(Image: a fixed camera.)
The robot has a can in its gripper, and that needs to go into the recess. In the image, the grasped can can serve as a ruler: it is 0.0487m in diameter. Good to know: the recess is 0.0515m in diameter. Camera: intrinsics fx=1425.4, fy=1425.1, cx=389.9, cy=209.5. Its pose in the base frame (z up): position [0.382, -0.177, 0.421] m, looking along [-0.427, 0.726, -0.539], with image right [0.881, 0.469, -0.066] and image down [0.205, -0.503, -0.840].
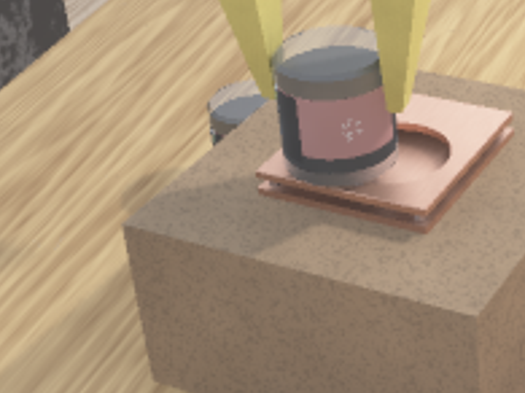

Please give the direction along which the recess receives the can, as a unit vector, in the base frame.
[0.00, 0.00, -1.00]

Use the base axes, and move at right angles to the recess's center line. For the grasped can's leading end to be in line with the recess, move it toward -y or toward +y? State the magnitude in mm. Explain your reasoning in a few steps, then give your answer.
Move to the right ≈ 21.2 mm, along [0.85, 0.52, 0.00]
Move away from the viewer ≈ 3.1 mm, along [-0.52, 0.85, 0.00]
y: 21.2 × 0.52 + 3.1 × 0.85 = 13.7 mm
So: +y, 13.7 mm

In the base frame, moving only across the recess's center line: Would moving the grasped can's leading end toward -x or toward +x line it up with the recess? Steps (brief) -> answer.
Move to the right ≈ 21.2 mm, along [0.85, 0.52, 0.00]
Move away from the viewer ≈ 3.1 mm, along [-0.52, 0.85, 0.00]
x: 21.2 × 0.85 + 3.1 × -0.52 = 16.4 mm
So: +x

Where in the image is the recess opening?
[391, 152]

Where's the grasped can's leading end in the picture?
[341, 160]

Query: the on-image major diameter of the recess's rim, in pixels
120 px

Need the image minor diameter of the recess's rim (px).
61 px

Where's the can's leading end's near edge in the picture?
[343, 187]

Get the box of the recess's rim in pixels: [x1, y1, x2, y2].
[331, 122, 451, 184]

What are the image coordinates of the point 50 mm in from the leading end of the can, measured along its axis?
[331, 53]

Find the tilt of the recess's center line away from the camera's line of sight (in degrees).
60°

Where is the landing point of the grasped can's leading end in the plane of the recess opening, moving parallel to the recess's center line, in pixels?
[341, 160]
